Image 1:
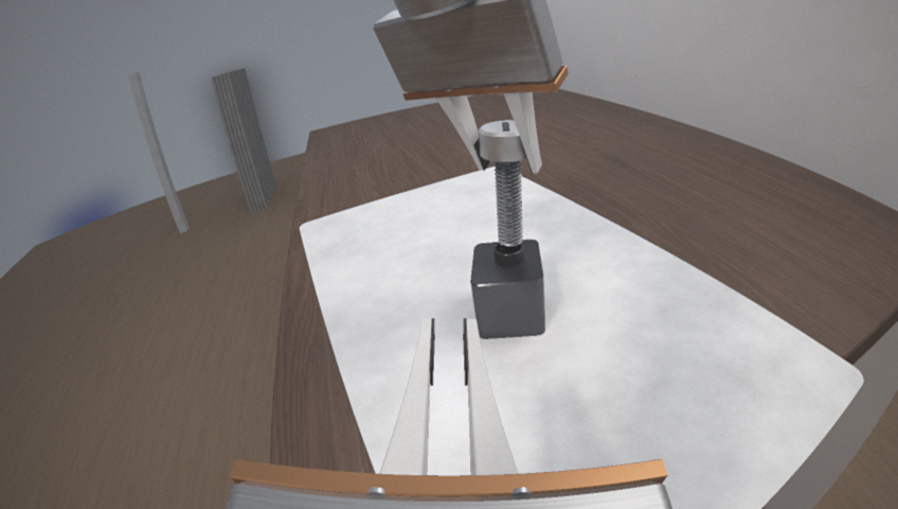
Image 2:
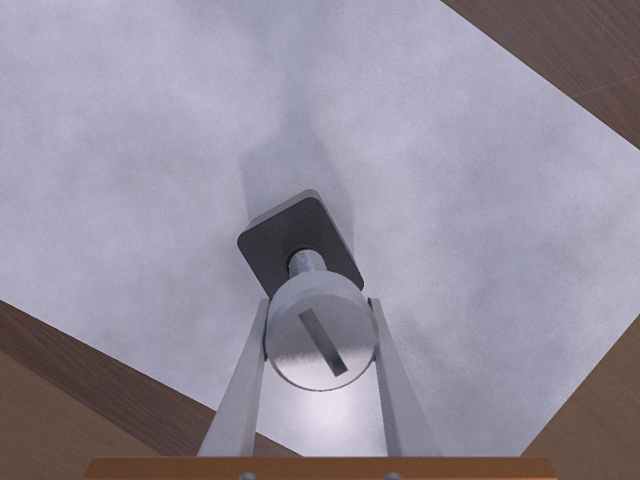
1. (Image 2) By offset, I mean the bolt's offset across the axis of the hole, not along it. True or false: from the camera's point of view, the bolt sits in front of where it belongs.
True
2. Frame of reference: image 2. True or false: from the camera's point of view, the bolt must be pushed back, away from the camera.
True
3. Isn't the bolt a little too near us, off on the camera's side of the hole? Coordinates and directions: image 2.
Yes
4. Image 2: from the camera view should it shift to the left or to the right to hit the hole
to the left
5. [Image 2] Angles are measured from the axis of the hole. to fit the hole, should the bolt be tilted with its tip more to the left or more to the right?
right
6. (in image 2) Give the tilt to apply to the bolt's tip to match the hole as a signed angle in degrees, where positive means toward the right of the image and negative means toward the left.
+4°
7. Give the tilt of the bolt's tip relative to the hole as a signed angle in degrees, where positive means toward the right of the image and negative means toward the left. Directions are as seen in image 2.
-4°
